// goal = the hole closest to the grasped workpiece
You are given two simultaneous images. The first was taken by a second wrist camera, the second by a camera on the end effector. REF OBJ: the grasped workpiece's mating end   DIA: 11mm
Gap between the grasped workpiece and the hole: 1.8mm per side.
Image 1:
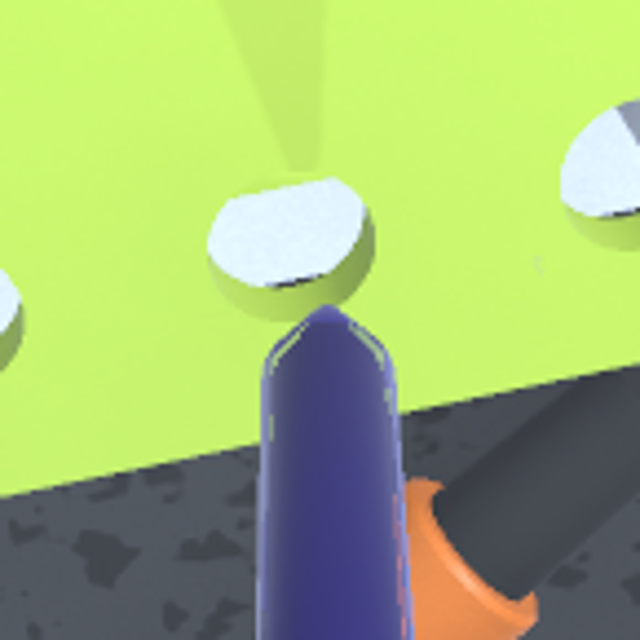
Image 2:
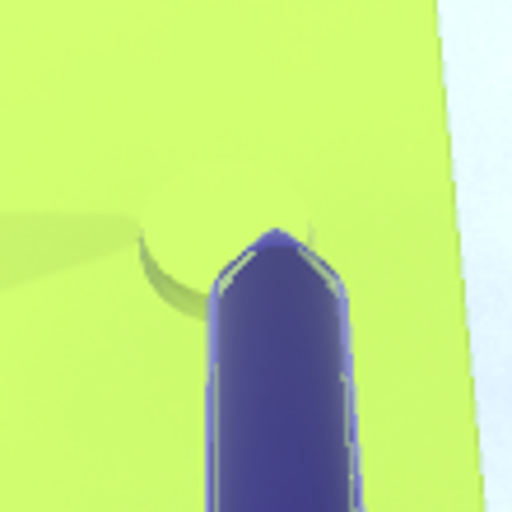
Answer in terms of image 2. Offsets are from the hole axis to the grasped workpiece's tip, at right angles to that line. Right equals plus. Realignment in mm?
-4.1 mm

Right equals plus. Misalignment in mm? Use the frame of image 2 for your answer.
4.1 mm

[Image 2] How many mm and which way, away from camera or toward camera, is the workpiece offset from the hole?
1.9 mm toward the camera.

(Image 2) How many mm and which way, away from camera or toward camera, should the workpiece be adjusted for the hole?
1.9 mm away from the camera.

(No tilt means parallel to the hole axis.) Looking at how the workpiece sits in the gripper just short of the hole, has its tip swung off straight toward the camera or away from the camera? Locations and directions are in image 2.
Its tip has swung 8° toward the camera.
